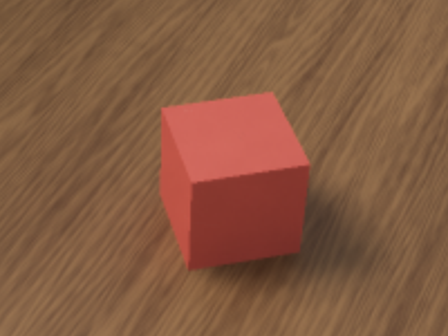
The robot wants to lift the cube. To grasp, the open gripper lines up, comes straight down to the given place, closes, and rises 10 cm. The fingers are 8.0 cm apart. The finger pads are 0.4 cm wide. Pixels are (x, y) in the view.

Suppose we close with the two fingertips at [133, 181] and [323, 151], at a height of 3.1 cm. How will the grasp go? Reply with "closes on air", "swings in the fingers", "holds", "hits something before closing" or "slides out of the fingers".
holds
